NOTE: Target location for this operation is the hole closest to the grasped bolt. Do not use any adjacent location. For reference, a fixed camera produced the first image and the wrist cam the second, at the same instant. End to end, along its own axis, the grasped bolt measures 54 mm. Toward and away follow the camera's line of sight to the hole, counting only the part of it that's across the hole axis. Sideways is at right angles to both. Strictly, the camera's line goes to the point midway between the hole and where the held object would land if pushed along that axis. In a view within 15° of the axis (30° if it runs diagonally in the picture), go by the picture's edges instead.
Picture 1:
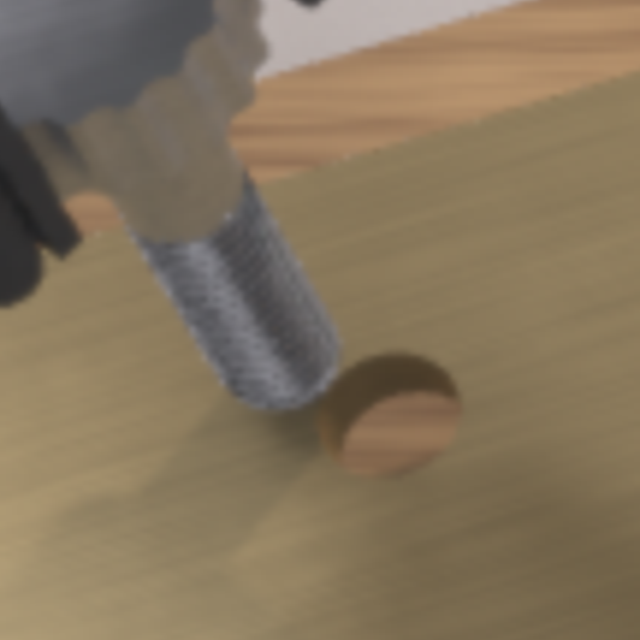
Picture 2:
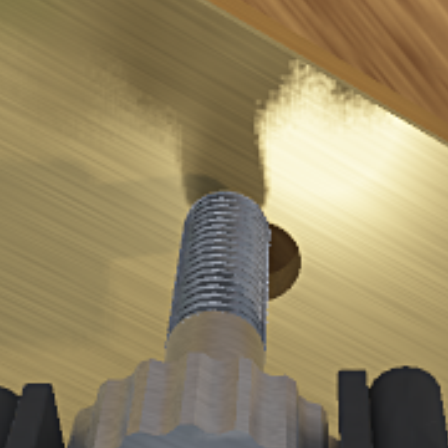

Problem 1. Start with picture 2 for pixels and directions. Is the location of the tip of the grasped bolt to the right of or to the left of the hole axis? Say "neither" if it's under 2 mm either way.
Left

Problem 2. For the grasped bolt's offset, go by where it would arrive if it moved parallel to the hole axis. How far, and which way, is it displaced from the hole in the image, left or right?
4 mm left

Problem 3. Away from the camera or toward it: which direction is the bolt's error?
Toward the camera.

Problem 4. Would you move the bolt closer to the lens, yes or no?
No
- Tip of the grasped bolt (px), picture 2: [226, 227]
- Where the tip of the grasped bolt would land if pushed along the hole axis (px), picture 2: [228, 208]
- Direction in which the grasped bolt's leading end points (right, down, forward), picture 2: [0.01, -0.60, 0.80]
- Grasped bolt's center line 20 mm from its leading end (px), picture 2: [218, 319]
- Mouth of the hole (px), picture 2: [254, 262]
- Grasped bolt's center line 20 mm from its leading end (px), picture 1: [204, 230]
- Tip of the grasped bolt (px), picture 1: [281, 359]
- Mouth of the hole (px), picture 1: [389, 415]
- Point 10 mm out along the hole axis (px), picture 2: [252, 304]
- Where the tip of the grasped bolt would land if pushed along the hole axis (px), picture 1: [299, 389]
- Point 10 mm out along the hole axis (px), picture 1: [354, 353]
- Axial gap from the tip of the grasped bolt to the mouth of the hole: 5 mm

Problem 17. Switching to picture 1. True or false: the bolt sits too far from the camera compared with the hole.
True
